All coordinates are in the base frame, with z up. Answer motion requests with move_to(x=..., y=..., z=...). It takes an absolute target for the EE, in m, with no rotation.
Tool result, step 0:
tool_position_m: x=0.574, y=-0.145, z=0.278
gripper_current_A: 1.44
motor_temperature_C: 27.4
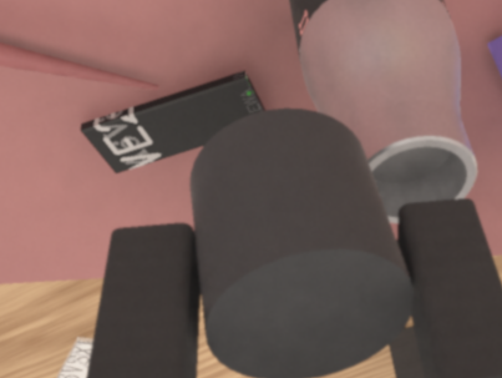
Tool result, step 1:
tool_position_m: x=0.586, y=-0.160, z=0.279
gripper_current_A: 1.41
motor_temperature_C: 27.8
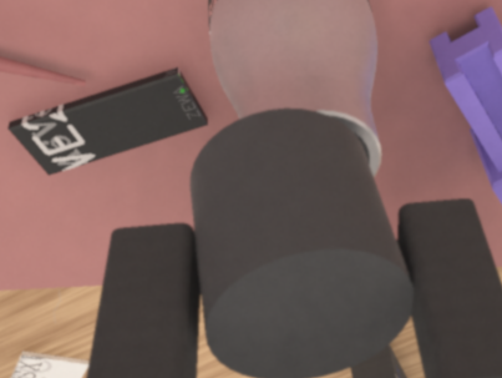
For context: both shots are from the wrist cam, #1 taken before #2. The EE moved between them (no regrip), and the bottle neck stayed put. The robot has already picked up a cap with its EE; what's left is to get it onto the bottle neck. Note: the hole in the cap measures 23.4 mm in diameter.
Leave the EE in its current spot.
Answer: move_to(x=0.586, y=-0.160, z=0.279)

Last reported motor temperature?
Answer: 27.8 C

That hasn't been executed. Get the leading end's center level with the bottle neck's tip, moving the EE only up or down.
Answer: move_to(x=0.586, y=-0.160, z=0.274)
